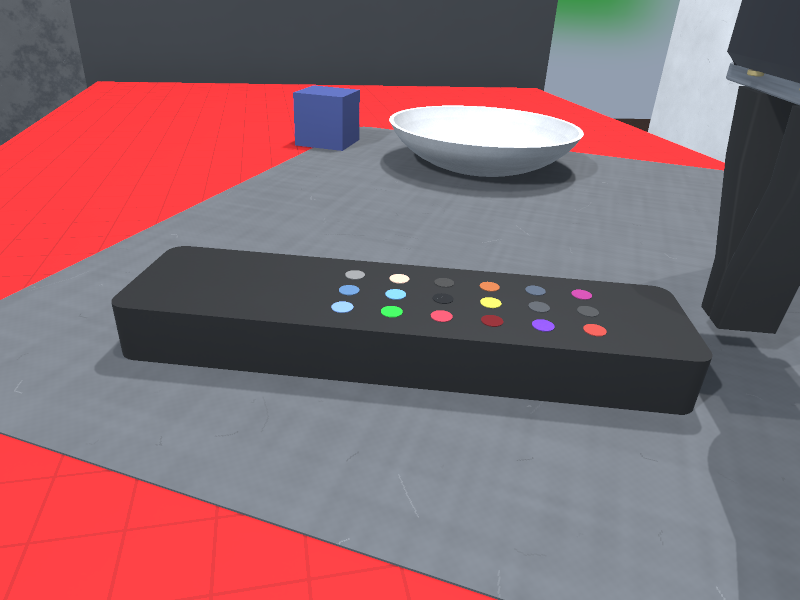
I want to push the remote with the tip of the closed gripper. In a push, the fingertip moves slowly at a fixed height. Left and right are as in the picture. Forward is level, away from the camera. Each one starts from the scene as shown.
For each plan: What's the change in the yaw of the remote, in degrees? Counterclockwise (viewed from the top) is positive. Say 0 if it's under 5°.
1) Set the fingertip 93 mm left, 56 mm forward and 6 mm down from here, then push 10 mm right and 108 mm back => -39
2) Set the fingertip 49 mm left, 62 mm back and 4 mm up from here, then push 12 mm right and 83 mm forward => 33
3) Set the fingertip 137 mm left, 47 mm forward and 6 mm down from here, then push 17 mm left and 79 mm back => 34
